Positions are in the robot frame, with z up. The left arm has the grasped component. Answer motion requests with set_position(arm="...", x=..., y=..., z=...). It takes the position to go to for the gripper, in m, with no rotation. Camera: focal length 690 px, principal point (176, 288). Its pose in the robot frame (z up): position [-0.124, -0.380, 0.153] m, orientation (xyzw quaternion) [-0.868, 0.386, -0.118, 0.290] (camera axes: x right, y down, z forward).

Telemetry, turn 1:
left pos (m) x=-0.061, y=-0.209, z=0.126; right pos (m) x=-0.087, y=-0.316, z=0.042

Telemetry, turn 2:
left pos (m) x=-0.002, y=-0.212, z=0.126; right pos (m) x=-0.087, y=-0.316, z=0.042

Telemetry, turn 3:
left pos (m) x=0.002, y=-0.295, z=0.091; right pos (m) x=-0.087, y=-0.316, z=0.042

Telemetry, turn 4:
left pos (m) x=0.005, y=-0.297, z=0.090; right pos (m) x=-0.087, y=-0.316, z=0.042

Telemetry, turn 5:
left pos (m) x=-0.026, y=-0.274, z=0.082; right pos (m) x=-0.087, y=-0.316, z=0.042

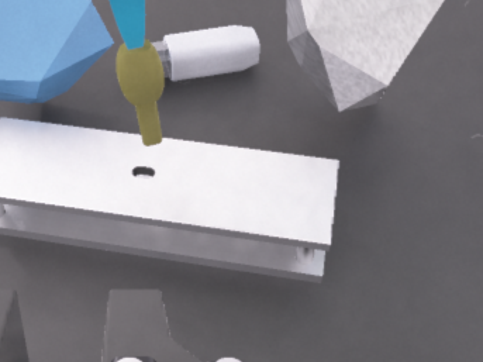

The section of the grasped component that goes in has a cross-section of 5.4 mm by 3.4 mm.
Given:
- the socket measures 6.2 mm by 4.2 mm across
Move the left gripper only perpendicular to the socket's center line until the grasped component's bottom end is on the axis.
set_position(arm="left", x=-0.028, y=-0.271, z=0.082)

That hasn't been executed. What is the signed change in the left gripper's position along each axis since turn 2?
x=-0.024, y=-0.062, z=-0.044

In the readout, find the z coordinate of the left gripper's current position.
0.082
